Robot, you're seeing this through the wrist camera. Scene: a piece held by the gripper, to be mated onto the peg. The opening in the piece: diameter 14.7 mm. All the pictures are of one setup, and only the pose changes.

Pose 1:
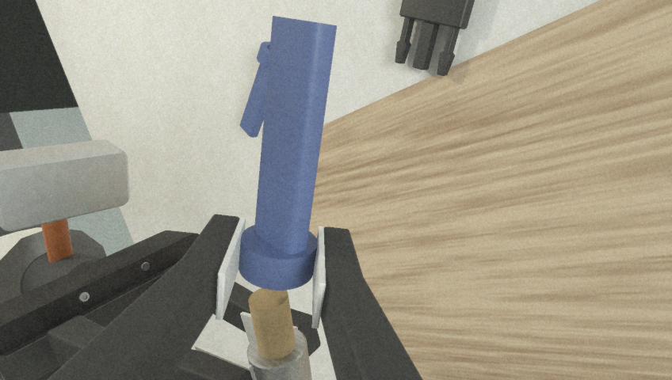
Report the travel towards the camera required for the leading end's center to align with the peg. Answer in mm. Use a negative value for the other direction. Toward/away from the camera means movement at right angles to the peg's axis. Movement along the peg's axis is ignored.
-2.5
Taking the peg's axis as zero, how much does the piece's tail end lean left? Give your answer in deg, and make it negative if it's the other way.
-13
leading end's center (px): (276, 268)

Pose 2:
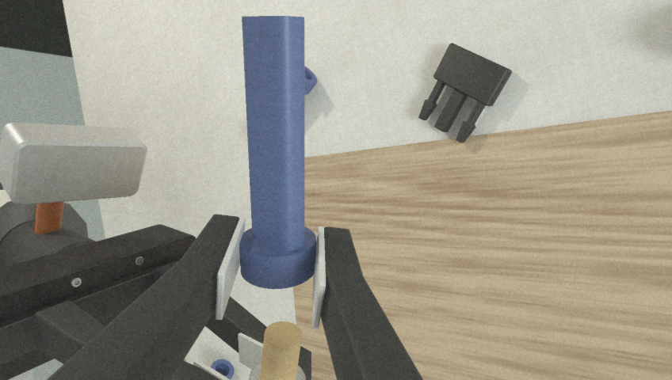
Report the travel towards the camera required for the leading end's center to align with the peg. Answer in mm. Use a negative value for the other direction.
-3.7
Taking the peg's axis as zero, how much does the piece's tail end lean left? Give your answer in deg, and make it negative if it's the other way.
7
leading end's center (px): (278, 268)

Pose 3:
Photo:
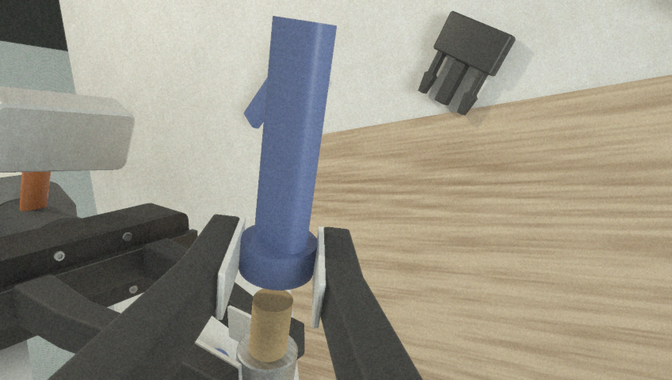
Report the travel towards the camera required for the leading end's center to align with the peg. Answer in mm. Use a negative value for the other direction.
0.0
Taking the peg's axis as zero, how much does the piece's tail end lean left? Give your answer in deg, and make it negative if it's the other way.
0
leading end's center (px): (276, 268)
